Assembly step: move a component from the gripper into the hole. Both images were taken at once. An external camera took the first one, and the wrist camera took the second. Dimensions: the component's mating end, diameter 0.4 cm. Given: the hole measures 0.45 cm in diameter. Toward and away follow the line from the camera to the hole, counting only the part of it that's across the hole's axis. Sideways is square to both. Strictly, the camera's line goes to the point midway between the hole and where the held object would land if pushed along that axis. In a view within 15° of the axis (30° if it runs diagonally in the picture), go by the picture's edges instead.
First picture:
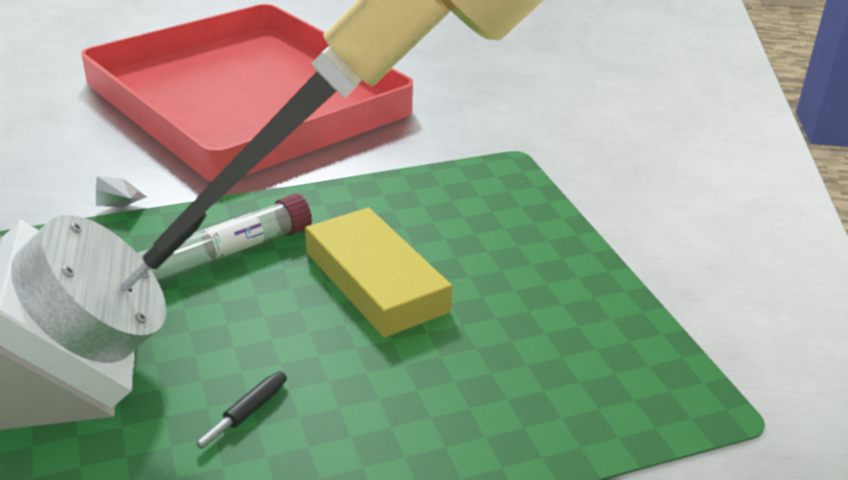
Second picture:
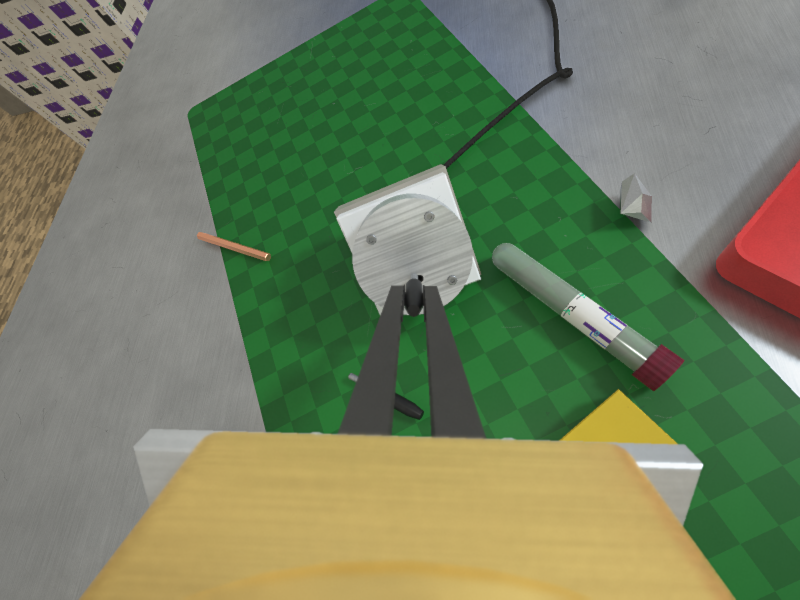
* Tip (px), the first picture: (124, 287)
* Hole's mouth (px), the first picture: (128, 288)
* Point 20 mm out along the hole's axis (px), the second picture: (421, 291)
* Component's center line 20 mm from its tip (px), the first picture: (153, 259)
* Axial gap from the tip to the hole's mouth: 0.2 mm
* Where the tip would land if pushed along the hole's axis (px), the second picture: (414, 276)
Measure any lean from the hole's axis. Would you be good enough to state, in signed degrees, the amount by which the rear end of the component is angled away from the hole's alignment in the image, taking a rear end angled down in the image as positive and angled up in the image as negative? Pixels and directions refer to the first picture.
-2°
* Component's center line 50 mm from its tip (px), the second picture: (413, 309)
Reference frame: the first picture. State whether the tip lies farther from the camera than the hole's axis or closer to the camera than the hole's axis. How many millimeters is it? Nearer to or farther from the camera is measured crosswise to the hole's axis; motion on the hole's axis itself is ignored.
Closer, 2.9 mm
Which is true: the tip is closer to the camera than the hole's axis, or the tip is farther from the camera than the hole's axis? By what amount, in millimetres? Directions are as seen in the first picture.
Closer, 2.9 mm
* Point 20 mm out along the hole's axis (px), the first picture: (159, 259)
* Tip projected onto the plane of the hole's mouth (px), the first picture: (123, 288)
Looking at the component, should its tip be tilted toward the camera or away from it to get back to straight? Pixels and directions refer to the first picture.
toward
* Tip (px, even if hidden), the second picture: (414, 276)
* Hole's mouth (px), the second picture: (419, 278)
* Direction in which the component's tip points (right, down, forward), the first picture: [-0.72, 0.62, 0.31]
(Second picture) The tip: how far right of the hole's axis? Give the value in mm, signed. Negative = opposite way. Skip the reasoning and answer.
-2.5
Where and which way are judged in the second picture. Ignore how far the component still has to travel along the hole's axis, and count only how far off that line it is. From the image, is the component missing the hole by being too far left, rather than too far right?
Yes
